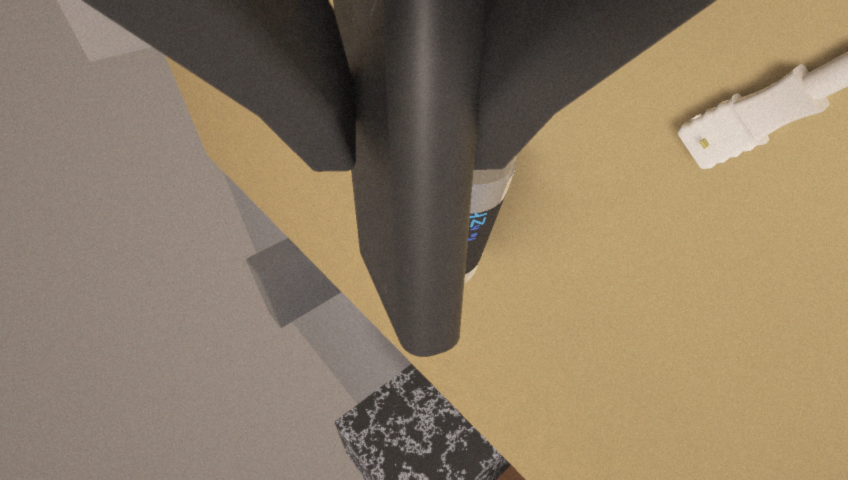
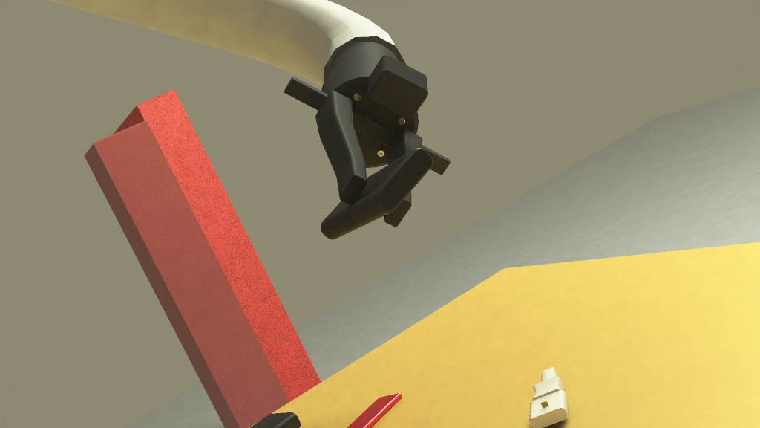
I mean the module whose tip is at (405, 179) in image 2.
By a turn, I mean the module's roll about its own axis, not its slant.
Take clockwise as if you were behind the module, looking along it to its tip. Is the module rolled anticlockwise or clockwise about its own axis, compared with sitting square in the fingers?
Anticlockwise
